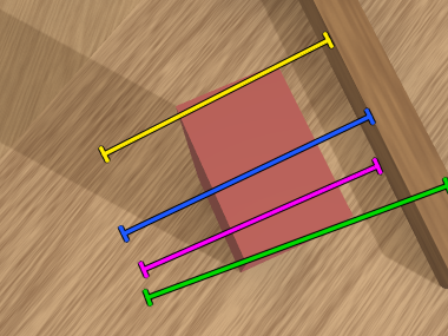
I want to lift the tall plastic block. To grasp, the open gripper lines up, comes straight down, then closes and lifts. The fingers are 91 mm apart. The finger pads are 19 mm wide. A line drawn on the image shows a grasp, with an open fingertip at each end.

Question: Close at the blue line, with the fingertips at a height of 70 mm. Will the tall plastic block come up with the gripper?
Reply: Yes.
